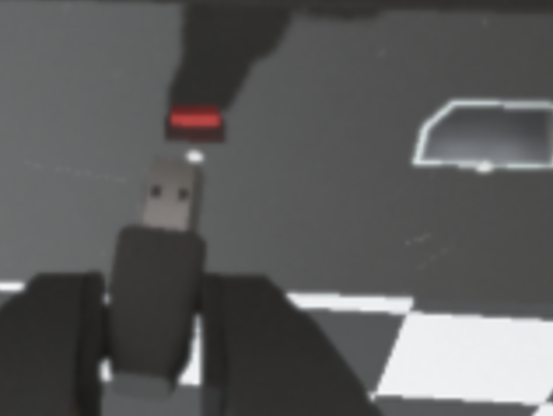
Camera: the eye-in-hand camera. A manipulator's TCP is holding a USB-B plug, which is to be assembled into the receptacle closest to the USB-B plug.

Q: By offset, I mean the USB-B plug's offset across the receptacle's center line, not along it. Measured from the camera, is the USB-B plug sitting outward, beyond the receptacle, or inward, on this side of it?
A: Outward

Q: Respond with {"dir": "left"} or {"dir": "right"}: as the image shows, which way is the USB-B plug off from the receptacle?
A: {"dir": "left"}

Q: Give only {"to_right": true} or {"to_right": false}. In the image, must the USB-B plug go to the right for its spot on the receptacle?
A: {"to_right": true}

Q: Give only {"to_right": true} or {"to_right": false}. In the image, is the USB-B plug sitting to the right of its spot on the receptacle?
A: {"to_right": false}

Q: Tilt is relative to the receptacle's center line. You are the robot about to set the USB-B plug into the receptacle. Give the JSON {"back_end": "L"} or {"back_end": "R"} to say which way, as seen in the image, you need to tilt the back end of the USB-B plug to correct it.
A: {"back_end": "R"}

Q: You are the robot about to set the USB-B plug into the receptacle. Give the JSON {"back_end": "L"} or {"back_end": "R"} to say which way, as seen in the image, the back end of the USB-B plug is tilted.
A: {"back_end": "L"}
